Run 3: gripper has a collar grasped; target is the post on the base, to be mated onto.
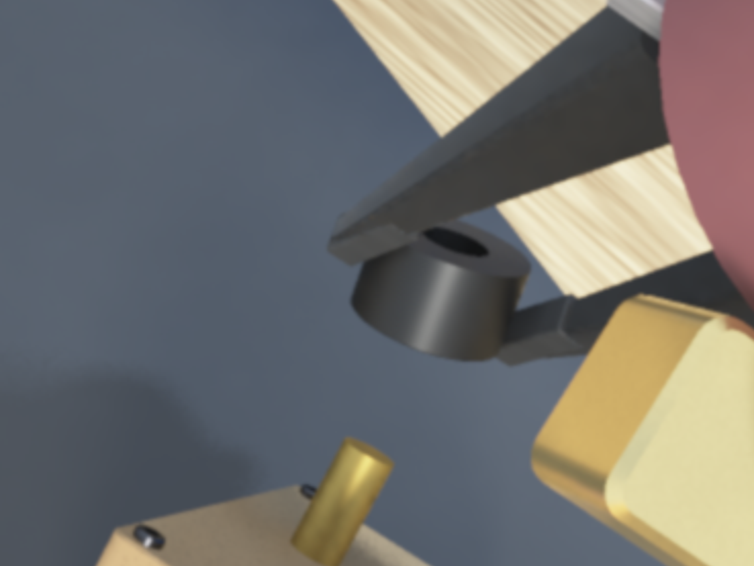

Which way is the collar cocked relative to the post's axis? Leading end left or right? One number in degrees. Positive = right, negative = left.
+7

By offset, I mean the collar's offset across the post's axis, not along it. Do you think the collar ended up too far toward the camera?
No

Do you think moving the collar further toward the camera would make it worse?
No

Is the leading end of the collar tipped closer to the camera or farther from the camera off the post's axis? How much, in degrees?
farther, 13°

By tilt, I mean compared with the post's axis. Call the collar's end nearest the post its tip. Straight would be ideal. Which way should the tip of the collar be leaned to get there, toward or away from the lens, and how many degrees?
Toward the lens, 13°

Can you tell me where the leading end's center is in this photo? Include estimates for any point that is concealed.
[424, 325]

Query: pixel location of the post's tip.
[369, 451]

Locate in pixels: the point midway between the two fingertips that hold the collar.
[425, 291]

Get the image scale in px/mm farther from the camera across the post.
0.9

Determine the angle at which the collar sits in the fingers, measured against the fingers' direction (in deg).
52°

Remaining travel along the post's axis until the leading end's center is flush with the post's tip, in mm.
27 mm

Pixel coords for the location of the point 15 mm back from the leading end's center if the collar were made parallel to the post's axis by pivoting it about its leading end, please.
[459, 259]

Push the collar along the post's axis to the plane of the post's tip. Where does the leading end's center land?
[361, 441]
